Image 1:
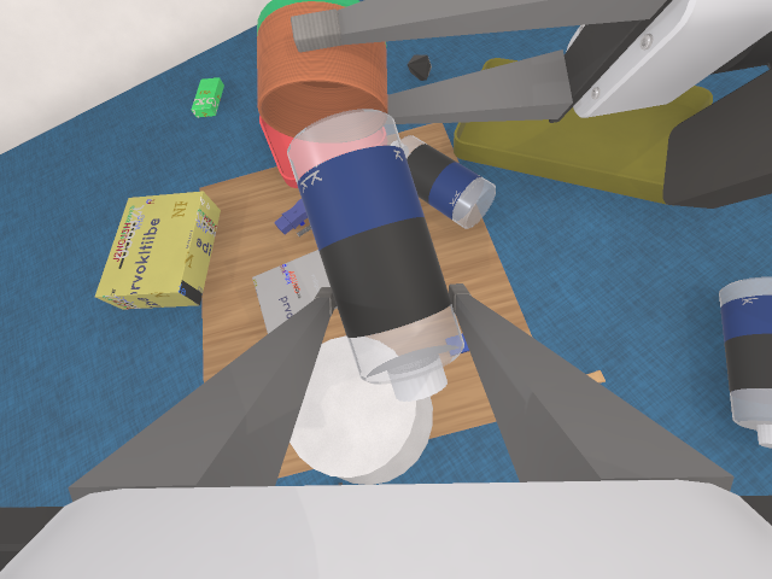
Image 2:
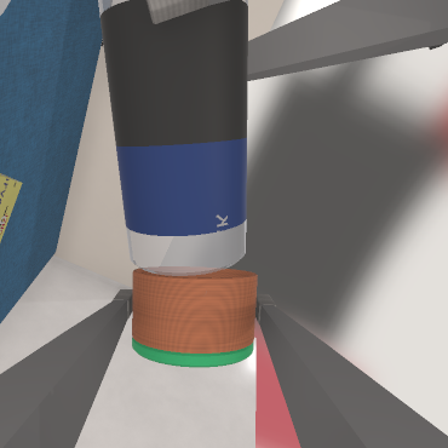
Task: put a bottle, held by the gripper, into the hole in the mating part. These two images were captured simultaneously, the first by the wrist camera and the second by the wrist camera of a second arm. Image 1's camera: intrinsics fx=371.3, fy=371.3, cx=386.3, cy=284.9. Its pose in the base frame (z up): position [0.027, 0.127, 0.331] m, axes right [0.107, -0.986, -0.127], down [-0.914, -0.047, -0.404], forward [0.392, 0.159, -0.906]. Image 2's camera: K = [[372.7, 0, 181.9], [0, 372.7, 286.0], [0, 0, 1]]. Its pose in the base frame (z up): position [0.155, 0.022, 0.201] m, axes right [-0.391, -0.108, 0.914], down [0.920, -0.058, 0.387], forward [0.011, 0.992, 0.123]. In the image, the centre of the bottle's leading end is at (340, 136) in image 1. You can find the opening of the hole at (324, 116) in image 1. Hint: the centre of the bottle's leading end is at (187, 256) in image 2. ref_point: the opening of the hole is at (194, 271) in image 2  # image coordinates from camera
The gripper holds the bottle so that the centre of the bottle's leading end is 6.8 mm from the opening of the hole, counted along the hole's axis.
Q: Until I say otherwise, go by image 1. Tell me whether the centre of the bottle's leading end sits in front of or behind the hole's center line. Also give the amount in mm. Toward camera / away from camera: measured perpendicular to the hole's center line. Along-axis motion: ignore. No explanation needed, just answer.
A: 2.2 mm behind
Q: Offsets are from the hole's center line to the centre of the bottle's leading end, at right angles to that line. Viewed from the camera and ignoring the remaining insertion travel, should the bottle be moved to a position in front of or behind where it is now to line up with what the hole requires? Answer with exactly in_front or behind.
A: in_front
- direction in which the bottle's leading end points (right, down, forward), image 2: [0.06, 0.91, 0.40]
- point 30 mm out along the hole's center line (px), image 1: (325, 188)
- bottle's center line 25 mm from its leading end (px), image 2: (184, 194)
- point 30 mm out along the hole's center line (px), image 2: (197, 199)
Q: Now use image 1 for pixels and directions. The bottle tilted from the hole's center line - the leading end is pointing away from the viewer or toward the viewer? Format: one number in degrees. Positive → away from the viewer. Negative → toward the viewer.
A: -2
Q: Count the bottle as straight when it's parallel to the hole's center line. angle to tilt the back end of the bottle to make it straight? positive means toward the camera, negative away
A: +2°
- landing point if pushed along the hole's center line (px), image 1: (340, 120)
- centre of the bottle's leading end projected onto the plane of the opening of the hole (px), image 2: (187, 272)
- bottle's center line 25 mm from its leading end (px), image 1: (358, 192)
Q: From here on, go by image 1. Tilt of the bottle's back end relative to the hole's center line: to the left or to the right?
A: right
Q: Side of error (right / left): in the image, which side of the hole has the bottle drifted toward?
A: Right
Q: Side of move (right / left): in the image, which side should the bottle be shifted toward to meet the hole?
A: Left
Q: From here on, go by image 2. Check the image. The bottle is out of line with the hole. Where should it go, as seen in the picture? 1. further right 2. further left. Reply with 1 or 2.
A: 1
